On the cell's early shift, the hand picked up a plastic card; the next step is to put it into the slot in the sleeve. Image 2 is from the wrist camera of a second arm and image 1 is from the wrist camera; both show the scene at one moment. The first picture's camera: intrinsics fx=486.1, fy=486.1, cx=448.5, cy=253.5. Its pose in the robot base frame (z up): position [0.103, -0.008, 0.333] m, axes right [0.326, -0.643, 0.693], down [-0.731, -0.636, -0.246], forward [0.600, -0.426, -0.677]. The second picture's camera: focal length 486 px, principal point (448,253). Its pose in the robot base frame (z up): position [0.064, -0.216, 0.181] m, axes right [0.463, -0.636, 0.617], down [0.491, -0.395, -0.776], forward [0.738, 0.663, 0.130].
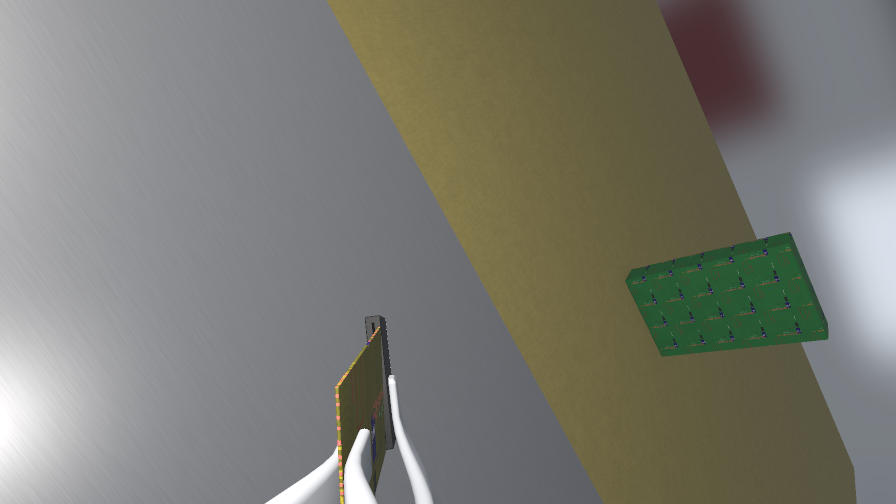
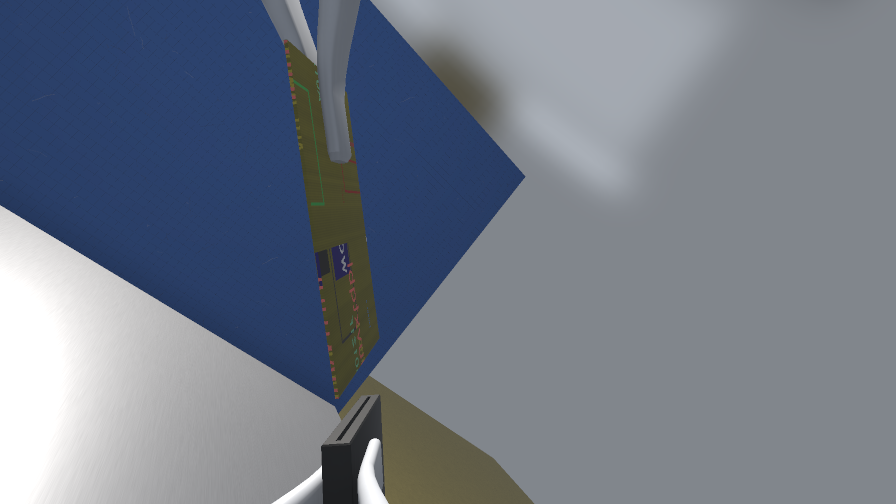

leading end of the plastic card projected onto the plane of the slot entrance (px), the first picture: (384,386)
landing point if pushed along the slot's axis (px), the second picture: (363,415)
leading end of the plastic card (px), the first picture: (382,389)
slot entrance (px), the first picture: (378,381)
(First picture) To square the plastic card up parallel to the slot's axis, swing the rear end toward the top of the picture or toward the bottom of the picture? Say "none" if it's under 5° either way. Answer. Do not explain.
up
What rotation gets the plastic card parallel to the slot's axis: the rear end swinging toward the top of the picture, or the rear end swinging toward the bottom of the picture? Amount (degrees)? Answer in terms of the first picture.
up, 11°
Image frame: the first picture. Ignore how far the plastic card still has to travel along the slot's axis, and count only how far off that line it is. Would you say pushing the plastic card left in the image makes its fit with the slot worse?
No
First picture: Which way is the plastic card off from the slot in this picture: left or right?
right
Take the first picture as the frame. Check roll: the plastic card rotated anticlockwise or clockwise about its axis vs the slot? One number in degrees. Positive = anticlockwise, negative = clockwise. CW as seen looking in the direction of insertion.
-5
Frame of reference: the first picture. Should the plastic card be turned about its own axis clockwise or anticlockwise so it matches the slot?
anticlockwise
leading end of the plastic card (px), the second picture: (361,363)
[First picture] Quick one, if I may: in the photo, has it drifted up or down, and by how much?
Down, 1.9 mm
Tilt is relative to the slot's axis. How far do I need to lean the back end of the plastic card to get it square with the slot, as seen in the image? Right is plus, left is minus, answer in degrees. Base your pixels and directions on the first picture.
2°
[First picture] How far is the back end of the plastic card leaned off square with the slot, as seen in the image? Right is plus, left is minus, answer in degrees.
-2°
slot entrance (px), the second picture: (356,414)
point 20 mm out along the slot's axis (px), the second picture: (353,347)
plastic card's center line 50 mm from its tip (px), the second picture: (338,197)
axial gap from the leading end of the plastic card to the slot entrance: 15.4 mm
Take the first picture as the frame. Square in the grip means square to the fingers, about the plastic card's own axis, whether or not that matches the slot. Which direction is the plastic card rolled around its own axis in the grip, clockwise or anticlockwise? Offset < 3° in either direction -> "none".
none
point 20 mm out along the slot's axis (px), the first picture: (374,386)
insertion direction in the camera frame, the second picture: [0.06, 0.99, -0.09]
